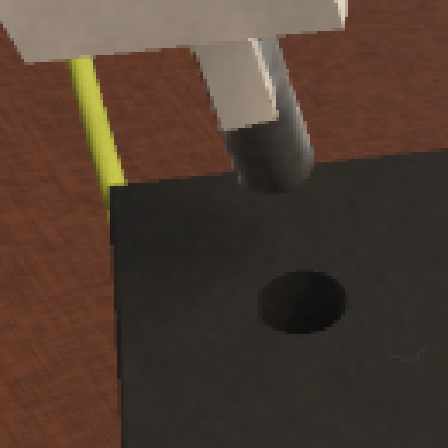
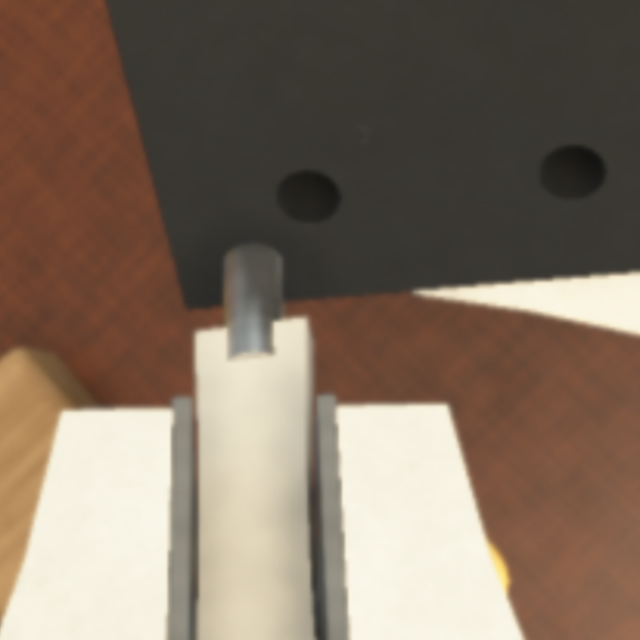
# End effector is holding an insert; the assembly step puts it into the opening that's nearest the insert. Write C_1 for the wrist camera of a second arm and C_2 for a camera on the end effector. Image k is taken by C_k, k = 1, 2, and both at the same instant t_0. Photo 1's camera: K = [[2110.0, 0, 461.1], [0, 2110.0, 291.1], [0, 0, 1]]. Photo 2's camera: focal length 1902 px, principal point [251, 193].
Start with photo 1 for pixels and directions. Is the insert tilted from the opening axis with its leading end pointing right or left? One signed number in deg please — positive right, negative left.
9

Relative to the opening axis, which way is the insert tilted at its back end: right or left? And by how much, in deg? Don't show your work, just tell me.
9° left

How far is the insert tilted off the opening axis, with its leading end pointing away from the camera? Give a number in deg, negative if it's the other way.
5

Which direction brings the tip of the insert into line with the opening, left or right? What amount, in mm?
0.7 mm right

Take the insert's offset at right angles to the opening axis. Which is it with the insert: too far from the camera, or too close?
Too far from the camera, 3.6 mm.

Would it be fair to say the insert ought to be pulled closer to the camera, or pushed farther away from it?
pulled
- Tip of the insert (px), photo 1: [275, 166]
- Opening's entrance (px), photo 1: [302, 302]
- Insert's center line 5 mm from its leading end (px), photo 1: [252, 100]
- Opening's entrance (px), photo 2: [308, 196]
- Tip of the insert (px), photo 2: [252, 262]
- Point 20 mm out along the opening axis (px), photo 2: [286, 379]
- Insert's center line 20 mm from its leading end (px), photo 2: [256, 492]
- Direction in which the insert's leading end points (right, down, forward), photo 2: [-0.01, -0.71, 0.71]
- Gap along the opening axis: 6.5 mm
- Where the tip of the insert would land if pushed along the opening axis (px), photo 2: [261, 207]
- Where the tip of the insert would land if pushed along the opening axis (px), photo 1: [284, 256]

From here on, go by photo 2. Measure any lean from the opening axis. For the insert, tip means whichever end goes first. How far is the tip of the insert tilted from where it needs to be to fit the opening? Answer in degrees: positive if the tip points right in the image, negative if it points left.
-7°

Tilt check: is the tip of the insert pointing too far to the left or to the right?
left
